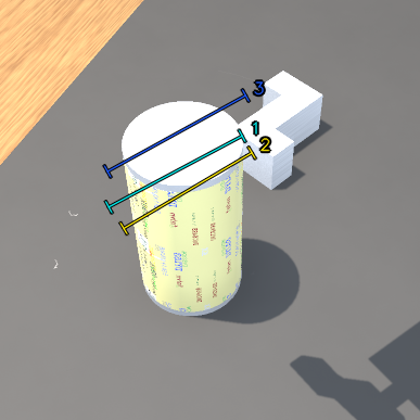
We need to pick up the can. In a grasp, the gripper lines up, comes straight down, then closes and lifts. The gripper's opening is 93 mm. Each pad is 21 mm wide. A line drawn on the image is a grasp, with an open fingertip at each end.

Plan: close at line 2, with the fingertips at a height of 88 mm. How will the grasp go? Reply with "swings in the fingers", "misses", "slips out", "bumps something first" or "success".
success
